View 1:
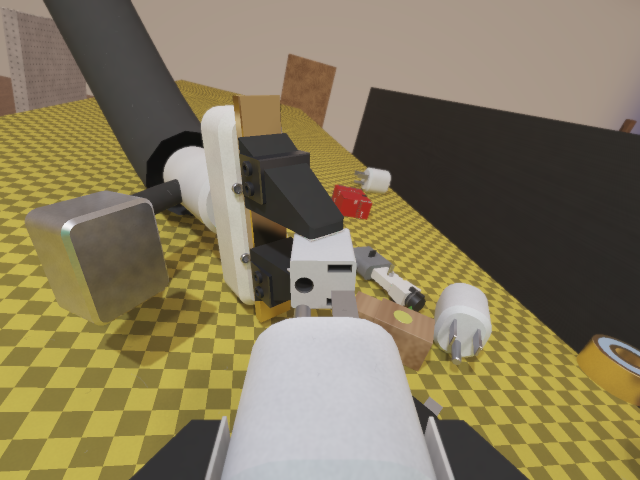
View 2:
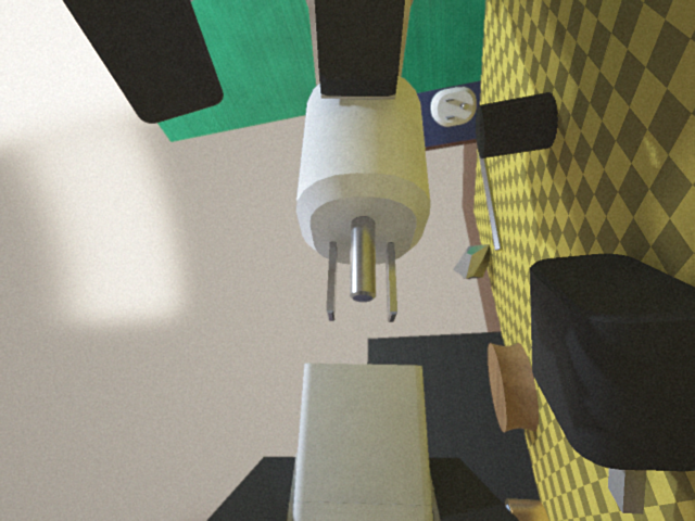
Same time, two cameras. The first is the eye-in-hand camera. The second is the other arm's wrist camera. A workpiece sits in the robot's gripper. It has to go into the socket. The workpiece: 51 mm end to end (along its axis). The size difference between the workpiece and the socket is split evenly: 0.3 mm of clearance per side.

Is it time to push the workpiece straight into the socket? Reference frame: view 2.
Yes. It's lined up and straight, so slide it straight in.
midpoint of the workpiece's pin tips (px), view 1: [323, 310]
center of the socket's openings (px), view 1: [322, 285]
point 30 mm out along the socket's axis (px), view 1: [324, 358]
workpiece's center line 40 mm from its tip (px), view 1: [327, 458]
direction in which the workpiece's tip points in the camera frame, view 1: [-0.01, -0.45, 0.90]
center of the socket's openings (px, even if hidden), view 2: [361, 375]
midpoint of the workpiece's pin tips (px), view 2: [362, 309]
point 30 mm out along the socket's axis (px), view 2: [362, 231]
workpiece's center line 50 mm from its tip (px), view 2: [362, 124]
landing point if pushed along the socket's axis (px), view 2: [361, 375]
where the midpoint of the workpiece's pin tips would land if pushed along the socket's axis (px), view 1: [322, 285]

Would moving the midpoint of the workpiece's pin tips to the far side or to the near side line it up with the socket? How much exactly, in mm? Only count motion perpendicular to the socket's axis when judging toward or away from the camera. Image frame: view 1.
0 mm
